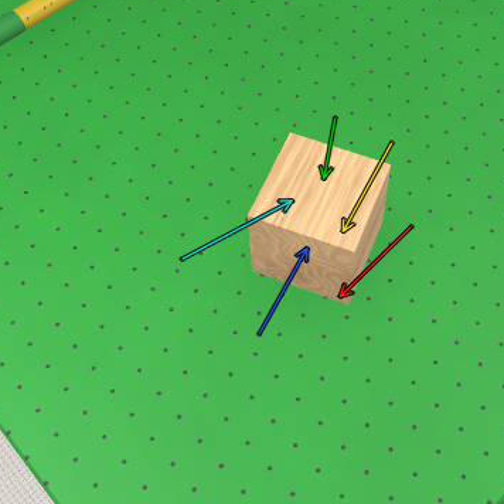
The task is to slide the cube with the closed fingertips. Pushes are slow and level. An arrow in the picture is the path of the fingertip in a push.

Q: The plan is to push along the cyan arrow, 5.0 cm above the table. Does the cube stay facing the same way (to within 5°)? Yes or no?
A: No
